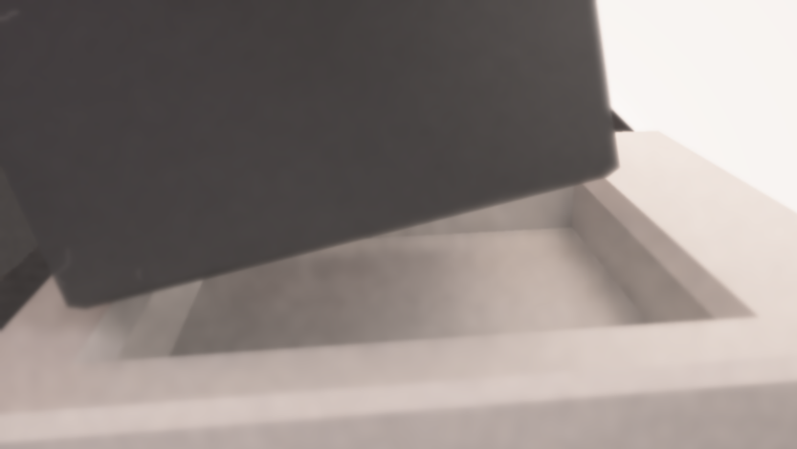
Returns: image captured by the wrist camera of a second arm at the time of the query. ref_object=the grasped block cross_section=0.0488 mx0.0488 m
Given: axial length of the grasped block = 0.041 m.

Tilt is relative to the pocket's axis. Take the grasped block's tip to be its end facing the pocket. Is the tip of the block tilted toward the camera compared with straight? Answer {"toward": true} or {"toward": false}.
{"toward": false}

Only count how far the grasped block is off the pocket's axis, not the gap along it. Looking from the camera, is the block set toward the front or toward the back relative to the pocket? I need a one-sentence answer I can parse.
It is set toward the back.

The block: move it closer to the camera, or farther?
Closer

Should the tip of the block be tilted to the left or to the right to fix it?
The tip should be tilted to the left.

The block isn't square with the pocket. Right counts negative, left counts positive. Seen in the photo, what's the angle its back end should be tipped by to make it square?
-12°

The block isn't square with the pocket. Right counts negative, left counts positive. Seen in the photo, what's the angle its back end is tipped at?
12°

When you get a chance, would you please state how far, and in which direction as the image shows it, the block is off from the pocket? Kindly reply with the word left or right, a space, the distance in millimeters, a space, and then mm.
left 6.7 mm
